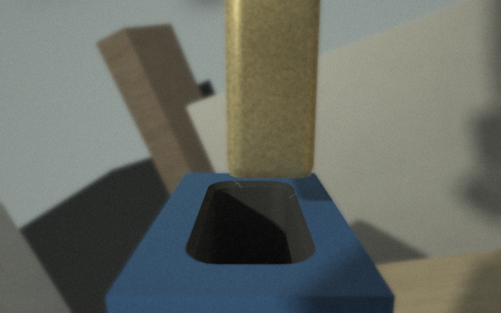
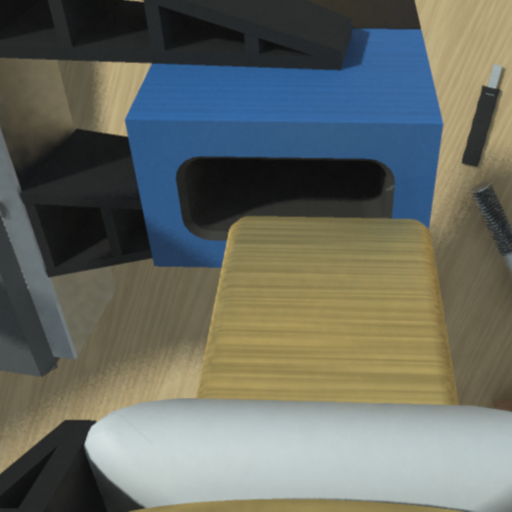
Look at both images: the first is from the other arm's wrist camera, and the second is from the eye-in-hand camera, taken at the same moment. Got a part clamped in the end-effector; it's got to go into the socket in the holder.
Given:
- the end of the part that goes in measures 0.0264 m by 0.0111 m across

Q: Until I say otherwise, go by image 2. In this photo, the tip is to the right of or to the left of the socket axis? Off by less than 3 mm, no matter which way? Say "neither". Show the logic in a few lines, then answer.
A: Tip at (329, 247), socket at (285, 201)
Gap along the axis ≈ 6.7 mm
Pushed straight in, it lands at (329, 216)
Its miss has a component of 45.2 px to the right
Scale that way ≈ 7.05 px/mm
Offset = 45.2 / 7.05 = 6.4 mm
=> right
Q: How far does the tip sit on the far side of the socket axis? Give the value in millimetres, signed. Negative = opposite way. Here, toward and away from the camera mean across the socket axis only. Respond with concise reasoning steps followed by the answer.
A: Image 2: tip at (329, 247), socket at (285, 201)
Image 1: tip at (266, 155), socket at (250, 210)
Let g be the gap along the axis, d the offset away from image 2's camera, and s the offset to the right in image 2
s ≈ 6.4 mm
In image 2 it looks 5.6 mm out along the axis: 0.61 g + 0.79 d - 0.04 s = 5.6
In image 1 it looks 8.6 mm out along the axis: 0.93 g - 0.02 d + 0.37 s = 8.6
Solving: g = 6.7 mm, d = 2.2 mm
=> +2.2
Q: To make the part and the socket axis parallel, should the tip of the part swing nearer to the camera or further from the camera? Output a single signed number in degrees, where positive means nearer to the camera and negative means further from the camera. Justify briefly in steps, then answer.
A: If it were straight, the part would be seen about 41° from end-on
It's seen about 41° from end-on
Its rear end leans 41 - 41 = 0°
=> 0
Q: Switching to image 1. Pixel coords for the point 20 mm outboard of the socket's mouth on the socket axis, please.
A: (250, 68)
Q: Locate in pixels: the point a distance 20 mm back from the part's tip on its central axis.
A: (267, 21)
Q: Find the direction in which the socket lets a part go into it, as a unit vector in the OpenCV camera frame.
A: [0.00, 0.97, 0.22]
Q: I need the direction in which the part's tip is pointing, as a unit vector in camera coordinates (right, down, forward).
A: [0.00, 0.97, 0.22]
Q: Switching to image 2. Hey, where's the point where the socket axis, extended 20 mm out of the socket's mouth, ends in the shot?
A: (274, 305)
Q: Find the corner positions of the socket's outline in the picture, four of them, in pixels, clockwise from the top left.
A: (180, 162), (389, 165), (383, 238), (191, 234)
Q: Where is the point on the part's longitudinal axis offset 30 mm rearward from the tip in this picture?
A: (325, 445)
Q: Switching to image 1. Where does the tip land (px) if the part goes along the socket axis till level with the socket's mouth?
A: (266, 196)
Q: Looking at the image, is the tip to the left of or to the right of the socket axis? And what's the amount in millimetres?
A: right, 2.4 mm
